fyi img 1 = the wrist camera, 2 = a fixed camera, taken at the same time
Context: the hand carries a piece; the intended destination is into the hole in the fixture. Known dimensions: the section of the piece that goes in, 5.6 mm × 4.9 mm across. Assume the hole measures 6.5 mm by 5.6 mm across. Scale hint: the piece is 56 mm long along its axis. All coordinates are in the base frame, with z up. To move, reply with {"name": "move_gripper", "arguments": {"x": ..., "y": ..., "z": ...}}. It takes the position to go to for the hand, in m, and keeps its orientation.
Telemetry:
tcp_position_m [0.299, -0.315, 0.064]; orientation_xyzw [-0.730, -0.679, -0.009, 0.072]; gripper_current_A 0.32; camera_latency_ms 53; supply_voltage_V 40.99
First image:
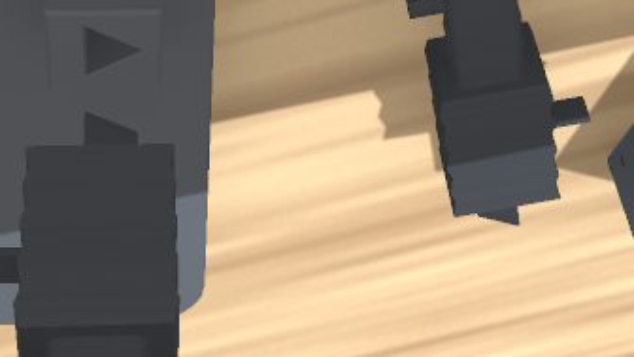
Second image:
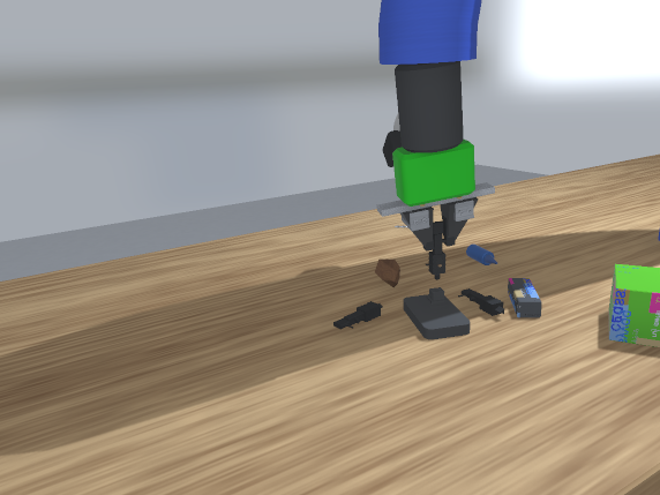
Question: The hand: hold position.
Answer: {"name": "move_gripper", "arguments": {"x": 0.299, "y": -0.315, "z": 0.064}}

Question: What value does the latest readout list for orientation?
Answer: [-0.730, -0.679, -0.009, 0.072]
